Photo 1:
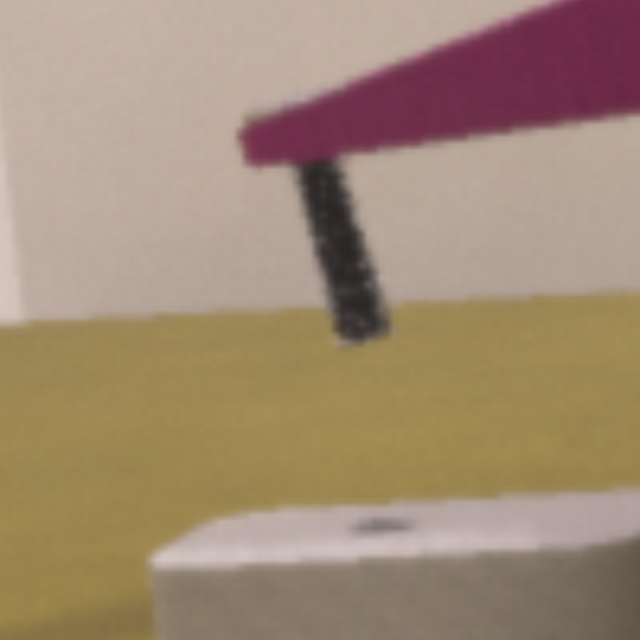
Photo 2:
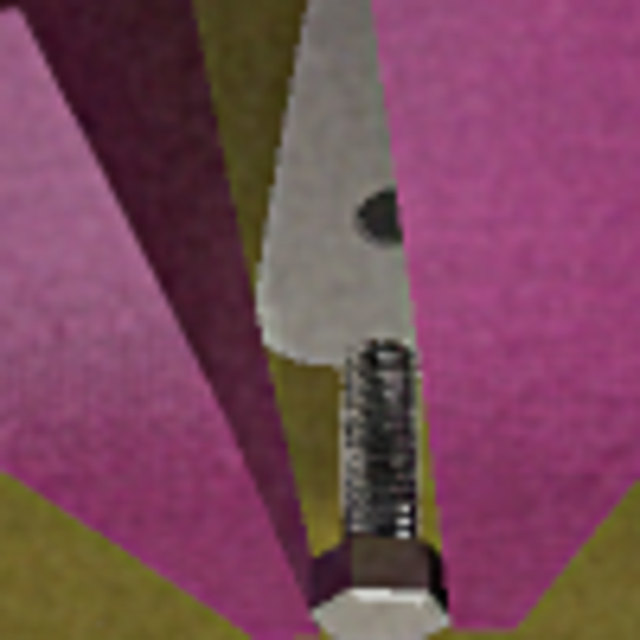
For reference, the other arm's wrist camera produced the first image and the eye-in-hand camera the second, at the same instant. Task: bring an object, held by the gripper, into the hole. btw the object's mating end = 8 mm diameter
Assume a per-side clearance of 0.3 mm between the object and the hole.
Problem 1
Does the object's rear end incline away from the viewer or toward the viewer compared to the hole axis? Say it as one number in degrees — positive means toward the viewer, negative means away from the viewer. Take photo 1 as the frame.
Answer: 2
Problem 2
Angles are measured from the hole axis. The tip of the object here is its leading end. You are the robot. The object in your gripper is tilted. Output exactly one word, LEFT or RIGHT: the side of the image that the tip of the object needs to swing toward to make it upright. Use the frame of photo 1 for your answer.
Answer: LEFT
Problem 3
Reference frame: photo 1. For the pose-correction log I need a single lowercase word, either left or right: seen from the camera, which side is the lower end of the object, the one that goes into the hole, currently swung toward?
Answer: right
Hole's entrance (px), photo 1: [384, 525]
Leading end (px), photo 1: [366, 339]
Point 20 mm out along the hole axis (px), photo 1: [369, 371]
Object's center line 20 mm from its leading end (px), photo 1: [323, 188]
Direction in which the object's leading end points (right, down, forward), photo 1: [0.26, 0.96, 0.13]
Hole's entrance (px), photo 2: [396, 219]
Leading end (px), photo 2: [382, 358]
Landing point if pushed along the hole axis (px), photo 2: [396, 219]
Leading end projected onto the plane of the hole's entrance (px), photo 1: [384, 525]
